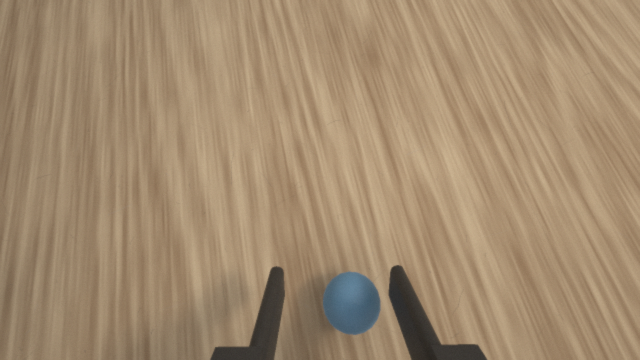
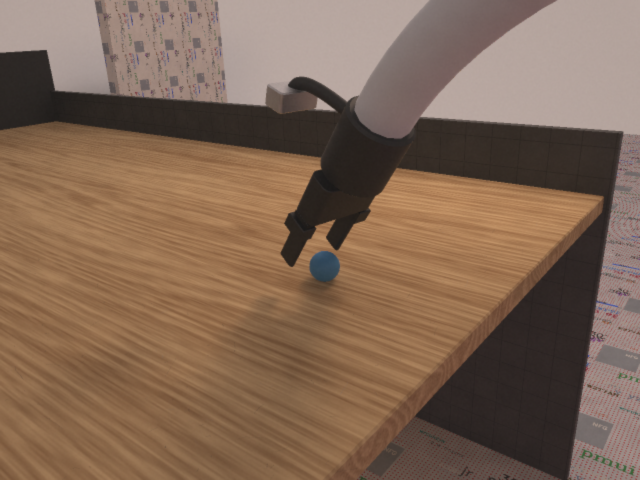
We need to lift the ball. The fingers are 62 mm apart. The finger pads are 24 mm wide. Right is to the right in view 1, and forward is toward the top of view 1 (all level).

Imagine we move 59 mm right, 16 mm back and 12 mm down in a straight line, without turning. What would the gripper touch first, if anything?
The ball
